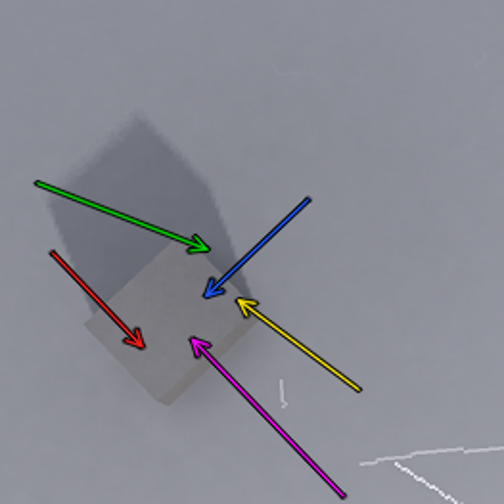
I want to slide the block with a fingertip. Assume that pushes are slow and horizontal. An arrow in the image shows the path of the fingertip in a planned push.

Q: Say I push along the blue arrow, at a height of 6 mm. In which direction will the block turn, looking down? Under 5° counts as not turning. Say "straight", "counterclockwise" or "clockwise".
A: straight
